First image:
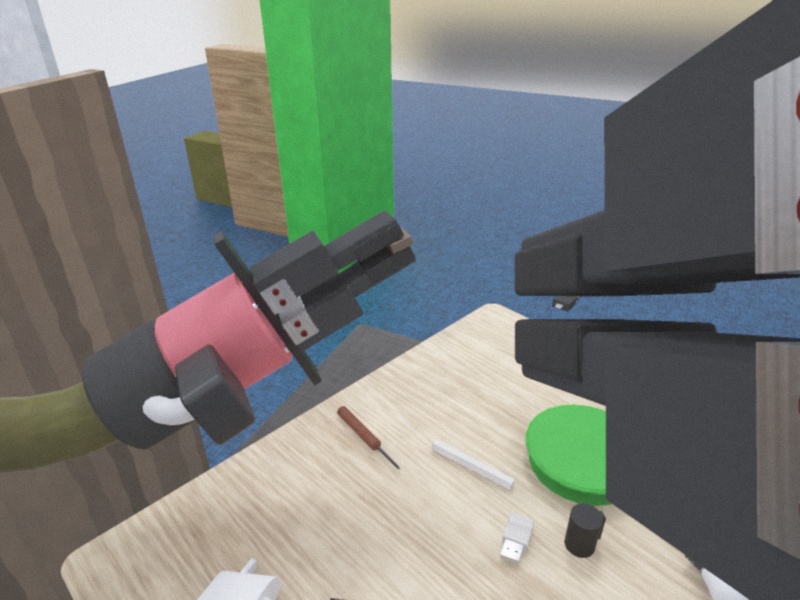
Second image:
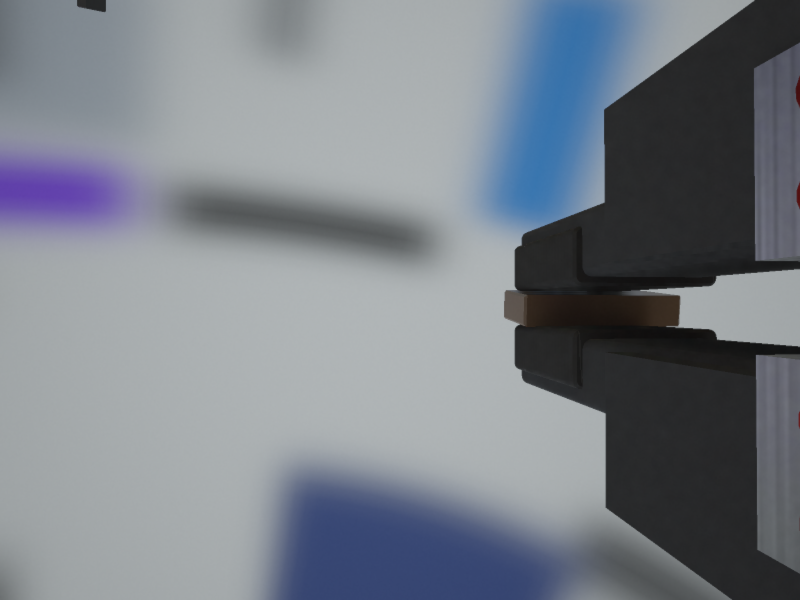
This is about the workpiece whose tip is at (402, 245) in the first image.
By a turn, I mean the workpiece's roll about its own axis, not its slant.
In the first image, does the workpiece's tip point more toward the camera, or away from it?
toward
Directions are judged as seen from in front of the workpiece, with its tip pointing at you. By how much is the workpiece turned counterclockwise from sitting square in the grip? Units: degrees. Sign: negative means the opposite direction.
-6
